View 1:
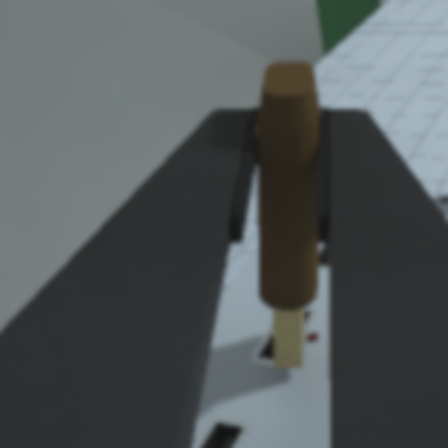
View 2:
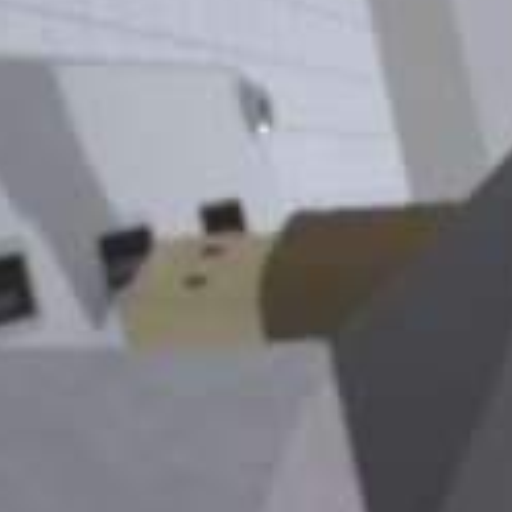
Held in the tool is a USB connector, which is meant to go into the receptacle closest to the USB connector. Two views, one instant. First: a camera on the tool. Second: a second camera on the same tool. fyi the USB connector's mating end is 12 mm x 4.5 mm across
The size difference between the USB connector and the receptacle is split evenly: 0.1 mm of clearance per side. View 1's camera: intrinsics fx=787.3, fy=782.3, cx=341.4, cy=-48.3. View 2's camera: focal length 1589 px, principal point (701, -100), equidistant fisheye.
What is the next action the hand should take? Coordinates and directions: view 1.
Swing the USB connector's tail end 8° left and 4° away from the camera, pivoting on its tip. Turn it 21° clockwise, as seen from its tail end. Move the USB connector 0.5 mm left and 5.0 mm away from the camera. Then guide it straight in.
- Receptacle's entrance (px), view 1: (285, 334)
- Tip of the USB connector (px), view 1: (289, 341)
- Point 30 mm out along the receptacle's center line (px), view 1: (257, 174)
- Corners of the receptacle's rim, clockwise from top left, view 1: (287, 309), (311, 312), (283, 361), (257, 357)
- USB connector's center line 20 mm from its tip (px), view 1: (289, 234)
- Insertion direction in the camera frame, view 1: [0.14, 0.97, 0.21]
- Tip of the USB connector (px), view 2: (143, 293)
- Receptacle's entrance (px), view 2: (129, 257)
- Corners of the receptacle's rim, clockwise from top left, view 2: (95, 235), (149, 223), (161, 276), (108, 293)
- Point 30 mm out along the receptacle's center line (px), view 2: (470, 182)
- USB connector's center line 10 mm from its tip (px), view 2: (260, 289)
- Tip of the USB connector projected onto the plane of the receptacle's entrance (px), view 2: (120, 298)
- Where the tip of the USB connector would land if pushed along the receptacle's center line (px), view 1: (291, 353)

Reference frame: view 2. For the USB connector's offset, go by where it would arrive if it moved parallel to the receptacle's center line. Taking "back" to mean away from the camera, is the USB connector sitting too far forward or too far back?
too far forward

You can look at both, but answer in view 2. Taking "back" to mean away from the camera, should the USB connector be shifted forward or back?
back
